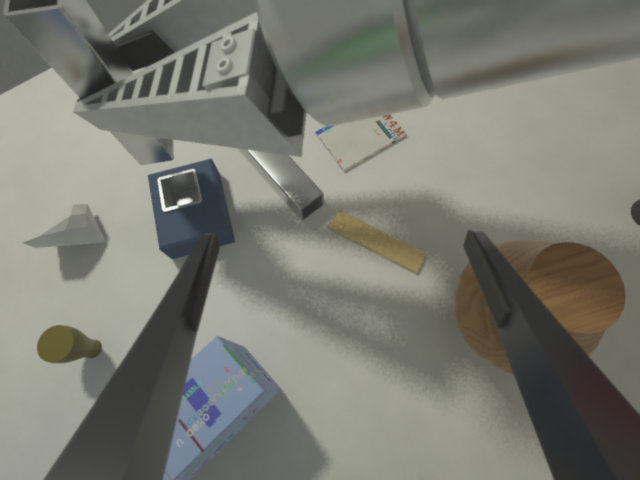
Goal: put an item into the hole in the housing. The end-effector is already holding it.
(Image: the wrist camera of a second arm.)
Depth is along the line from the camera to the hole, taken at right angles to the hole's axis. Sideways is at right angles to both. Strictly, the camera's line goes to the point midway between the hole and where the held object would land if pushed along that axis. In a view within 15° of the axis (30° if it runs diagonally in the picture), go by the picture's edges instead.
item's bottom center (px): (156, 148)
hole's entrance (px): (179, 189)
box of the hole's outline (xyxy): [159, 170, 198, 209]
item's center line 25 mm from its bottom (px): (136, 122)
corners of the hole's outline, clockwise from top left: (159, 179), (192, 170), (198, 200), (164, 209)
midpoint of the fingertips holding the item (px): (97, 87)
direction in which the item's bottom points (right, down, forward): [0.04, 0.33, 0.94]
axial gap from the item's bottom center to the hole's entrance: 29 mm
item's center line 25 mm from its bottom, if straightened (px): (136, 122)

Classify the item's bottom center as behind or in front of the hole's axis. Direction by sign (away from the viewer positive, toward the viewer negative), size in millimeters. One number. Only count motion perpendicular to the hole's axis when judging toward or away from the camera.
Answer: 12

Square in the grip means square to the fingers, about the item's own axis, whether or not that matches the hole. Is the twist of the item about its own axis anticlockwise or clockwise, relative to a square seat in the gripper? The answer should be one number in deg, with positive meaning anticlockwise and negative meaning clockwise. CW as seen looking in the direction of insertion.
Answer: 13.2

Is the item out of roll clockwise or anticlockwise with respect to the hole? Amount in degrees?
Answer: 7.3 deg clockwise

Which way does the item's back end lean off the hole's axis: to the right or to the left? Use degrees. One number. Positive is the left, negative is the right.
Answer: 0.6

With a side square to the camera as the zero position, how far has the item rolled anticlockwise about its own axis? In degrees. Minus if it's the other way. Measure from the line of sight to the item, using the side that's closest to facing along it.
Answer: -30.1
